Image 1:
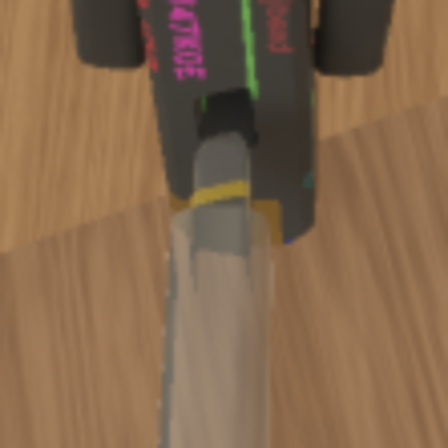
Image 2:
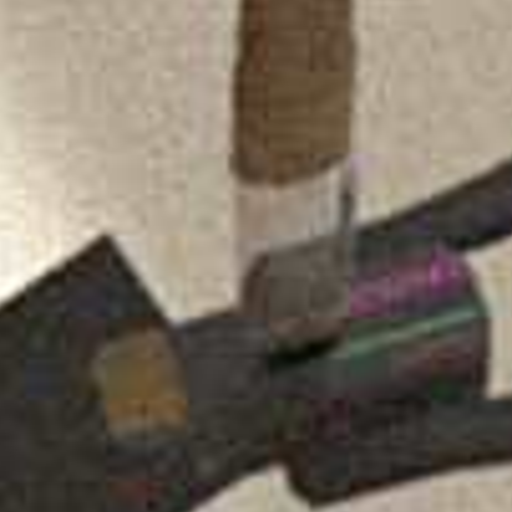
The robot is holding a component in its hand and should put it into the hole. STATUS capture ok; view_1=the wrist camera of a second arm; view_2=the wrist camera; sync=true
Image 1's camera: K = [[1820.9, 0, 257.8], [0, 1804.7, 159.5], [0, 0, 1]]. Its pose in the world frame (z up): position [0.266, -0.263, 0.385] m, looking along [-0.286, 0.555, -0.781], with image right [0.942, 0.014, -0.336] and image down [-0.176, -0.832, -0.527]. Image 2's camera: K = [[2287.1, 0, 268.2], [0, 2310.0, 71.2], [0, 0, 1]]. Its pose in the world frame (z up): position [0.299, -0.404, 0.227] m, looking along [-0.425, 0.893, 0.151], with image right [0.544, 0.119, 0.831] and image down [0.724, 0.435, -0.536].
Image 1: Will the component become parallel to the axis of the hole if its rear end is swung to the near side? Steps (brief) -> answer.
If it were straight, the component would be seen about 53° from end-on
It's seen about 49° from end-on
Its rear end leans 53 - 49 = 4° to the near side, so its tip points to the far side
Answer: No
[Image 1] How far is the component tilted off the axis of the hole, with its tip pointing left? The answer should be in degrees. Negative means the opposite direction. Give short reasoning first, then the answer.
Tip at (224, 151)
30 mm back along its center line: (216, 419)
If it were straight, that would be at (209, 432)
The difference has a component of 5.8 px right
At about 11.85 px/mm, that's 5.8 / 11.85 = 0.5 mm
Its rear end leans asin(0.5 / 30) = 1° that way, so its tip points left
Answer: +1
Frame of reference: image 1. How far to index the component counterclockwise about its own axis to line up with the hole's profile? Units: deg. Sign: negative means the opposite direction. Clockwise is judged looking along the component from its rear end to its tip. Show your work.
Across its tip, its midline runs from (207, 151) to (240, 150)
Matched to the hole, that would run from (207, 151) to (240, 150)
So it's rolled about 0°
Answer: 0
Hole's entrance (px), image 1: (225, 120)
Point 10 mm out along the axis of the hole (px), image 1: (221, 204)
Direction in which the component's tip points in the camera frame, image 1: [0.01, -0.76, 0.65]
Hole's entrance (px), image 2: (292, 342)
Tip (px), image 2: (289, 330)
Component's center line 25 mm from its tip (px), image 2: (290, 239)
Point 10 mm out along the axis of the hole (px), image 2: (285, 309)
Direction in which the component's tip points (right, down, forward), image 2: [0.00, 0.46, 0.89]
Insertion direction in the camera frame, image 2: [0.08, 0.46, 0.88]
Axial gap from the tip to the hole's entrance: 3.7 mm
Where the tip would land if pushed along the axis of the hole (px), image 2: (291, 343)
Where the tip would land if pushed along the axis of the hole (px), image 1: (225, 120)
